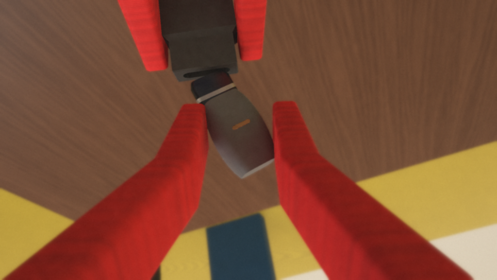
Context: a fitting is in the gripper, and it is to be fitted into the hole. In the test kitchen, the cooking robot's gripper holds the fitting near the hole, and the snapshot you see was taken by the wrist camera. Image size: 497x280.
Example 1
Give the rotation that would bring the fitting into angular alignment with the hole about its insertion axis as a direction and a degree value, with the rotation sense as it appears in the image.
anticlockwise 11.3 deg
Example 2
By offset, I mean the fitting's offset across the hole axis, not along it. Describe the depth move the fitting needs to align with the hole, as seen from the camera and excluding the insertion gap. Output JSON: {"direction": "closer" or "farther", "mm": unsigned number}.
{"direction": "farther", "mm": 2.1}
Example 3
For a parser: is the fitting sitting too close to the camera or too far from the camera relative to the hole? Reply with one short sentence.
It is too close to the camera.
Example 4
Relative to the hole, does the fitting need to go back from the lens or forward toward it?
Back from the lens, 2.1 mm.
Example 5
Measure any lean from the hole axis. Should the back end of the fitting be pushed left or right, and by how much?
Left, 20.3°
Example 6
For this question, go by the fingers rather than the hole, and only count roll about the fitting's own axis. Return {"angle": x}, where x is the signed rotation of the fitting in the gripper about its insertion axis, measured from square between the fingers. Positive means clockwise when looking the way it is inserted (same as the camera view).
{"angle": 11.2}
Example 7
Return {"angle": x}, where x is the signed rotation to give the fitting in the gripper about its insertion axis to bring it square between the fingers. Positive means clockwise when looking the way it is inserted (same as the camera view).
{"angle": -11.2}
